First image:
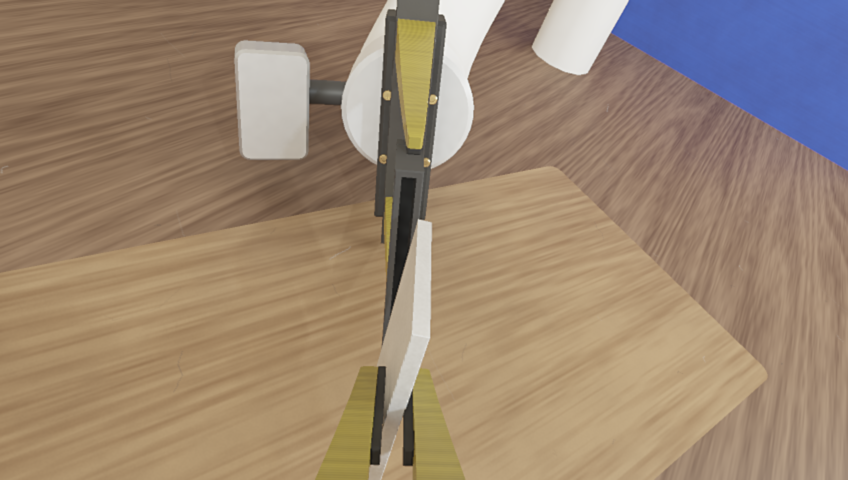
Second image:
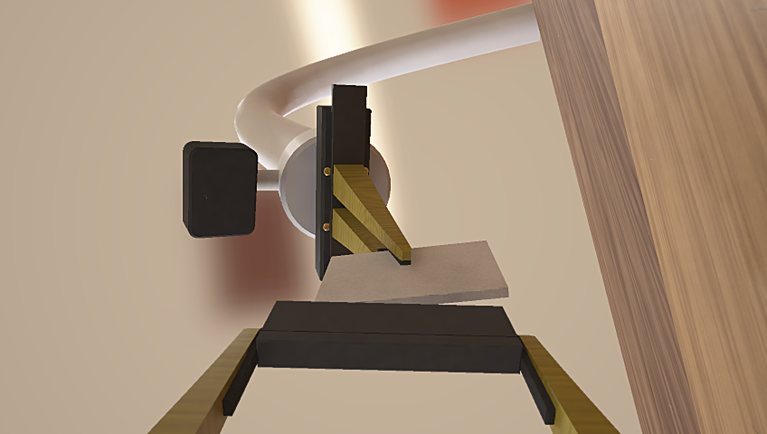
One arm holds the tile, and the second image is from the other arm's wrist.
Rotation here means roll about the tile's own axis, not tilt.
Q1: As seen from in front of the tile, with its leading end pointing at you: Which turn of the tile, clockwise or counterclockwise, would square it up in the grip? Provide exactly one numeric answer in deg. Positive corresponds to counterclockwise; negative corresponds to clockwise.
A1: -10

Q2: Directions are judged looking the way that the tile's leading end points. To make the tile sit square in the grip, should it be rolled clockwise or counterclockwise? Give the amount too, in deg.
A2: Counterclockwise, 10°

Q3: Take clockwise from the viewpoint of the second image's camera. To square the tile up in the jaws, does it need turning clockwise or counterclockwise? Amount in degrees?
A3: Clockwise, 10°

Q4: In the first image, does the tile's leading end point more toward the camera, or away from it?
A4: Away
